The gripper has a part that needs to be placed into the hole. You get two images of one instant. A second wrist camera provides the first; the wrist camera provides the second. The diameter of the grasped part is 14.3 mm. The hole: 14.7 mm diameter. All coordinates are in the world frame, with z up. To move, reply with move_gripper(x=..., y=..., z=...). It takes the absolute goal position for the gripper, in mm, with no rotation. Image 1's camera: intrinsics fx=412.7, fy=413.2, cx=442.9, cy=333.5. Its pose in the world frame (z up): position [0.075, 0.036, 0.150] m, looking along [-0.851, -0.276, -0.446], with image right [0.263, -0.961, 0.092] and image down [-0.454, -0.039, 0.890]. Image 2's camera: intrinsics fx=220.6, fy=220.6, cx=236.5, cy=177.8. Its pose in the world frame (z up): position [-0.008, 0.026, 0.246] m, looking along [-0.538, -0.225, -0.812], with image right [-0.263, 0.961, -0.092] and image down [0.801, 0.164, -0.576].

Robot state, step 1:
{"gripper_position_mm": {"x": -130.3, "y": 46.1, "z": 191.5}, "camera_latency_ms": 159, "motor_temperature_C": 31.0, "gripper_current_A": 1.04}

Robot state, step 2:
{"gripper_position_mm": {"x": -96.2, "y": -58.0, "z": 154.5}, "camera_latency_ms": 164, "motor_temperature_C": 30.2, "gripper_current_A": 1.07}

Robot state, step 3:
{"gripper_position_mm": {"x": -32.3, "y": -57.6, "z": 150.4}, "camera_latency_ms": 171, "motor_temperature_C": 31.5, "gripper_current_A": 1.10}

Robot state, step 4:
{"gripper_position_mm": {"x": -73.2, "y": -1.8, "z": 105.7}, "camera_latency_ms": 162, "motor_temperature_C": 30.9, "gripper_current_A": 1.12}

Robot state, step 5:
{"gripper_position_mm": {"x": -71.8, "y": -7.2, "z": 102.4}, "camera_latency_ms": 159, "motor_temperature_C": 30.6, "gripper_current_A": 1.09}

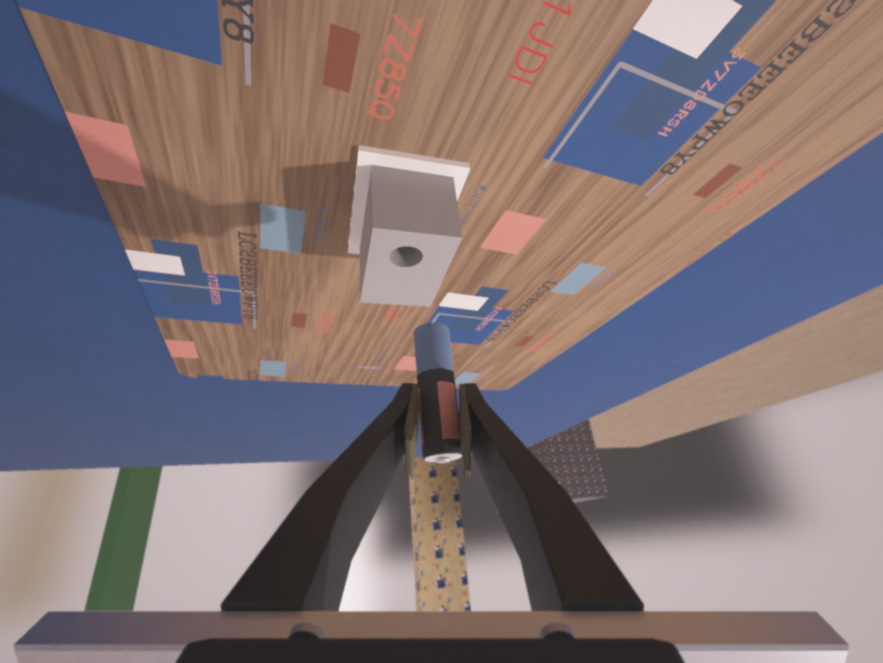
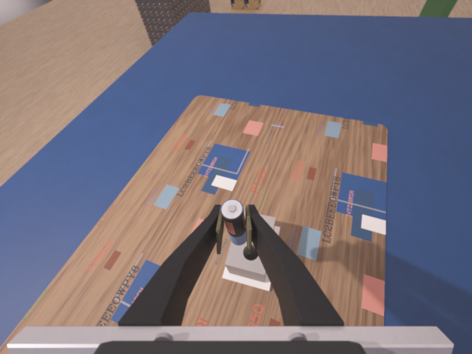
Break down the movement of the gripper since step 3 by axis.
{"x": -39.5, "y": 50.4, "z": -48.0}

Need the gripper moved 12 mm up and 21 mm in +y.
move_gripper(x=-71.8, y=13.8, z=114.4)
